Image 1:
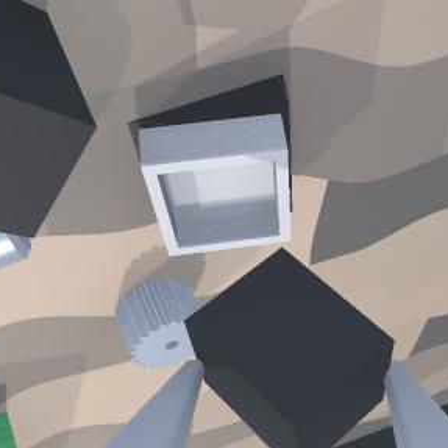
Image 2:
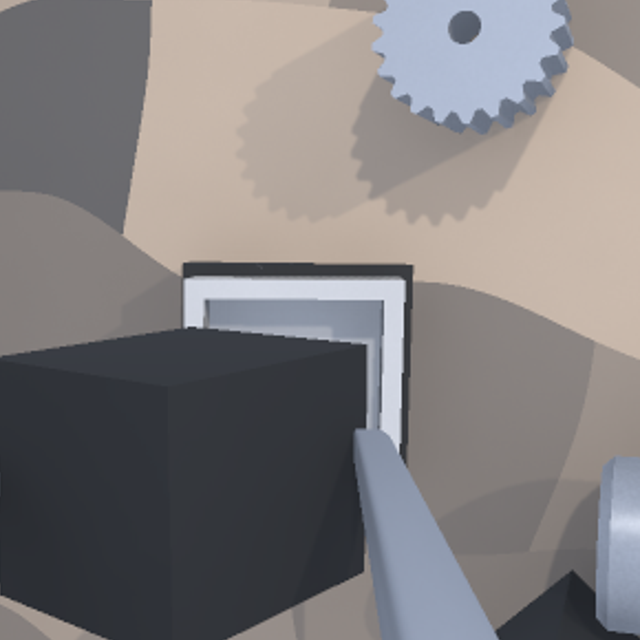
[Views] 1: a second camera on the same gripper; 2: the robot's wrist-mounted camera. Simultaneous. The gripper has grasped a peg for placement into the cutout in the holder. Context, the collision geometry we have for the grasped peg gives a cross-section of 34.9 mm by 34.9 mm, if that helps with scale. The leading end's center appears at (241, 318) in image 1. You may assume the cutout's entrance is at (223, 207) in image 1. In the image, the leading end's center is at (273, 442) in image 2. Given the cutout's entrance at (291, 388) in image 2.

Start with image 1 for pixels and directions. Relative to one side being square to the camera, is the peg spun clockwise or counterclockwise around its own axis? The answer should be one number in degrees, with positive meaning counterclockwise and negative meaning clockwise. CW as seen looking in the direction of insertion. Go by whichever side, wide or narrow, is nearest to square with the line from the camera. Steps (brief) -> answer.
Across its leading end, its midline runs from (195, 354) to (285, 284)
Square to the camera, that would run from (201, 362) to (281, 274)
So it's rolled about 19° clockwise
So: -19
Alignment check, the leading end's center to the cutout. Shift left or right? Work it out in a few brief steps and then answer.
Leading end at (241, 318), cutout at (223, 207)
Gap along the axis ≈ 44.0 mm
Pushed straight in, it lands at (226, 202)
Its miss has a component of 3.8 px right
Scale that way ≈ 3.1 px/mm
Offset = 3.8 / 3.1 = 1.2 mm
So: Left
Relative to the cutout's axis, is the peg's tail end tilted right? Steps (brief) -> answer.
Leading end at (241, 318)
30 mm back along its center line: (312, 383)
If it were straight, that would be at (253, 411)
The difference has a component of 62.4 px right
At about 3.65 px/mm, that's 62.4 / 3.65 = 17.1 mm
Its tail end leans asin(17.1 / 30) = 35° that way, so its leading end points left
So: Yes
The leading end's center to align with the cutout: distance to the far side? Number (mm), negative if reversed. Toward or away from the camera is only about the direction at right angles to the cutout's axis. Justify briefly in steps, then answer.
Leading end at (241, 318), cutout at (223, 207)
Gap along the axis ≈ 44.0 mm
Pushed straight in, it lands at (226, 202)
Its miss has a component of 4.9 px to the near side
Scale that way ≈ 2.11 px/mm
Offset = 4.9 / 2.11 = 2.3 mm
So: +2.3
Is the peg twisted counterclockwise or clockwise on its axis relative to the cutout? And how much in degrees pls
0 degrees
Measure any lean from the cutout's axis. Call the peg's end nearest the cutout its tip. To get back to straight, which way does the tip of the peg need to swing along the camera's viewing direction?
Toward the camera
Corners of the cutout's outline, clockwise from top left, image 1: (156, 174), (275, 160), (279, 235), (178, 248)
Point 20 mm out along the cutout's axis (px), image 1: (229, 257)
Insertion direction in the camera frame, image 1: [-0.15, -0.89, 0.44]
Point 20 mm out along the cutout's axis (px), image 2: (287, 404)
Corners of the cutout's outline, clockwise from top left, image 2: (203, 298), (384, 300), (379, 477), (202, 471)
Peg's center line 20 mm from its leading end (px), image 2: (188, 467)
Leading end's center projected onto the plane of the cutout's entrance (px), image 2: (284, 399)
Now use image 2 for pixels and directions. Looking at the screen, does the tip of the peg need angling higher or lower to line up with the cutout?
Lower
